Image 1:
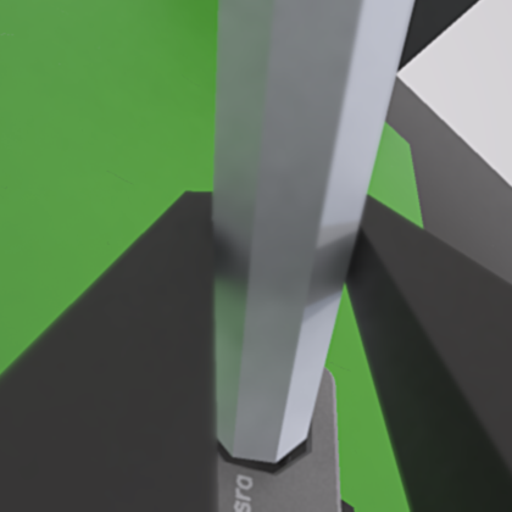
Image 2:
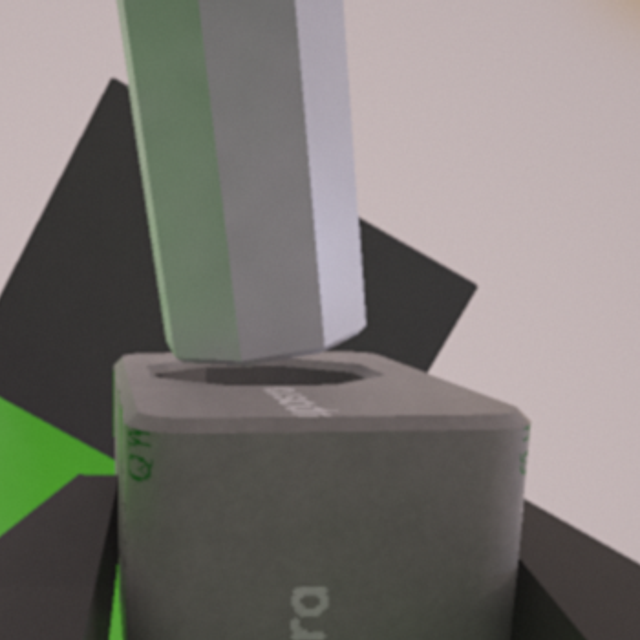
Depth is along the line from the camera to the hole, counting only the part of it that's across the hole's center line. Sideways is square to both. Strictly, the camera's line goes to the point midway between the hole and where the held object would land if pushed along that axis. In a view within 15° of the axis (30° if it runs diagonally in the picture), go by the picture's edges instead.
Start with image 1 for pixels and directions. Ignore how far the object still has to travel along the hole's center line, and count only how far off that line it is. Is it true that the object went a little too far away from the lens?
No
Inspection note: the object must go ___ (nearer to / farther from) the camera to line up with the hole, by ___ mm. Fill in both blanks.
Farther from, 2 mm
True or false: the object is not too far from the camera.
True
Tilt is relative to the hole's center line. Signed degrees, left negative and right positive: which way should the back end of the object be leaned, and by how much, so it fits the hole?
+7°
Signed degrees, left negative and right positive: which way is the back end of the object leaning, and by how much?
-7°
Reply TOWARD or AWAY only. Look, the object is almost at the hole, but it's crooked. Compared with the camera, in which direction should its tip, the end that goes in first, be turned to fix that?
TOWARD
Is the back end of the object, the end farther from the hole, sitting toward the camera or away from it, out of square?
Toward the camera
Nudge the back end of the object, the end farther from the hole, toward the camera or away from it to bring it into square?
Away from it
